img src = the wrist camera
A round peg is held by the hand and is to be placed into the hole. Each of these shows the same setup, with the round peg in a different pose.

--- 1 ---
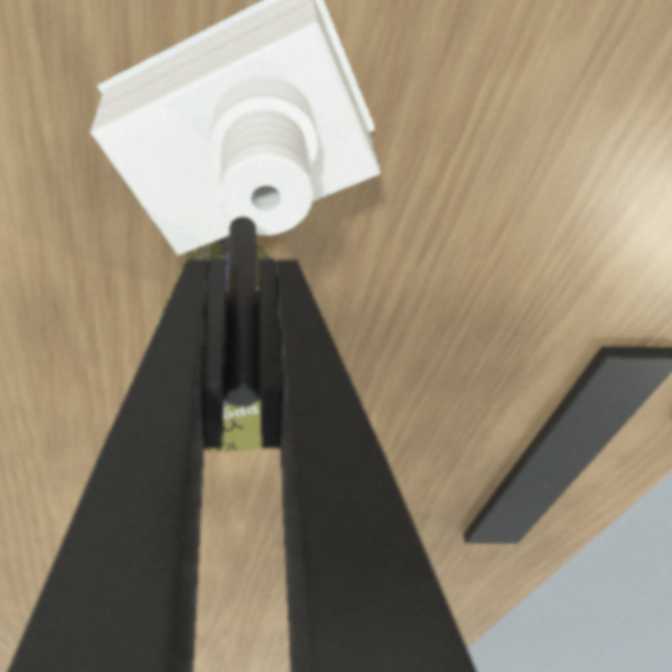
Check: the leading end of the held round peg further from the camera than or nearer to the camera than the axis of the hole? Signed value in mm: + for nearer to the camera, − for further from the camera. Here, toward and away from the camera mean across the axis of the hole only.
-0.7
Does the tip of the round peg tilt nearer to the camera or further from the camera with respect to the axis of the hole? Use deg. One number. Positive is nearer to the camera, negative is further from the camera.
0.1
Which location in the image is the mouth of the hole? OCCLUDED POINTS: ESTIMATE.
(265, 198)

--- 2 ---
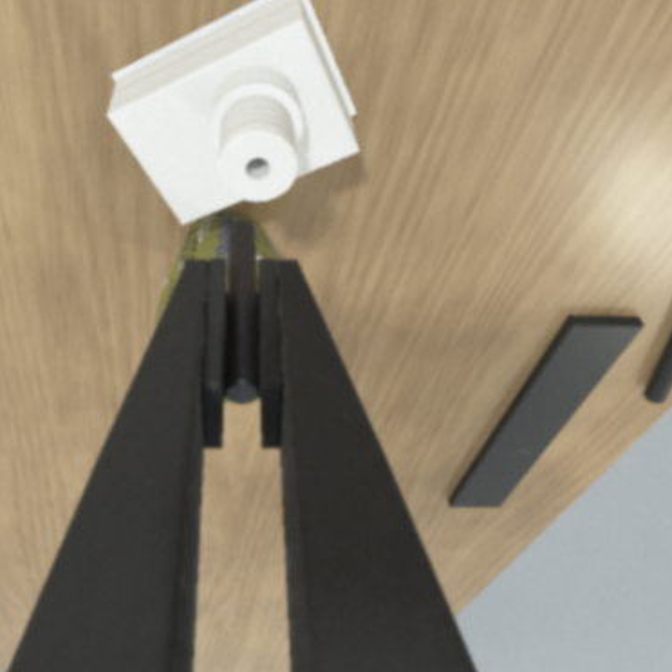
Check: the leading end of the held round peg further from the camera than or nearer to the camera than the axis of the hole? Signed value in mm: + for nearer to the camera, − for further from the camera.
6.5
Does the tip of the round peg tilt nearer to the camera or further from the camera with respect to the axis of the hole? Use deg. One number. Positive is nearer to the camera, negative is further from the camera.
-2.7
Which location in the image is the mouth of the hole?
(257, 169)

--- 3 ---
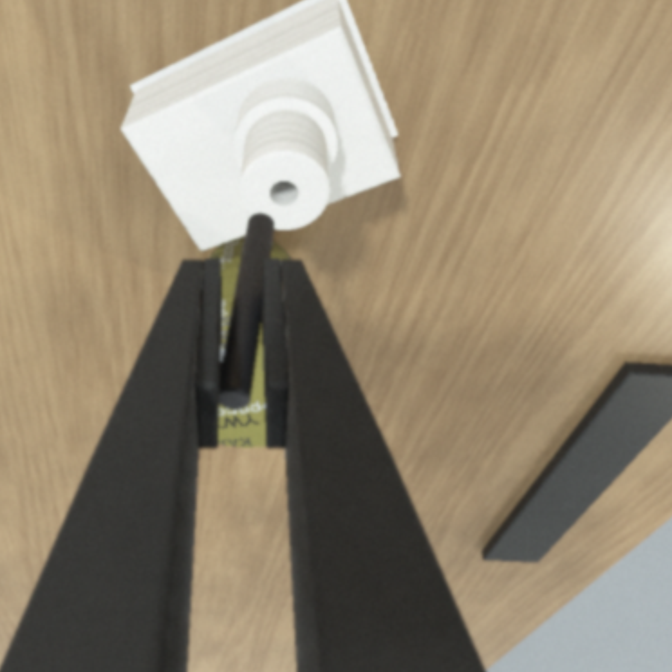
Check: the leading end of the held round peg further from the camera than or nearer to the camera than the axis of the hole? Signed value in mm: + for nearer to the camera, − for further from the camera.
1.6
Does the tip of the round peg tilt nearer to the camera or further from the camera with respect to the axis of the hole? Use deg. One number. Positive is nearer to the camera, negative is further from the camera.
3.9
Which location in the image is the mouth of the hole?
(284, 193)

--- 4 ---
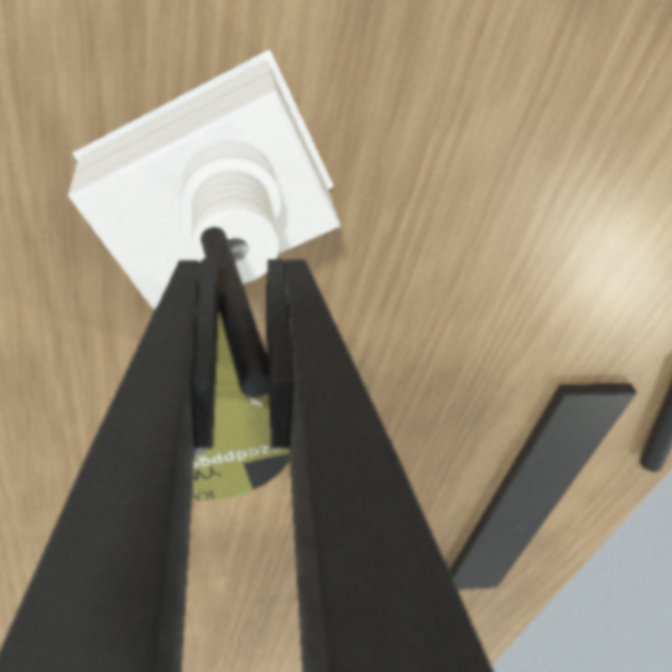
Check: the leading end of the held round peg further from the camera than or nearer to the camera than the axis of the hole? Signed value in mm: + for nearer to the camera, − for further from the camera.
8.7
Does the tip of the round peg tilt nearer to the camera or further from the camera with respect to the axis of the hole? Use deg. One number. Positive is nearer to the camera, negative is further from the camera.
-0.3
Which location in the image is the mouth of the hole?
(235, 249)
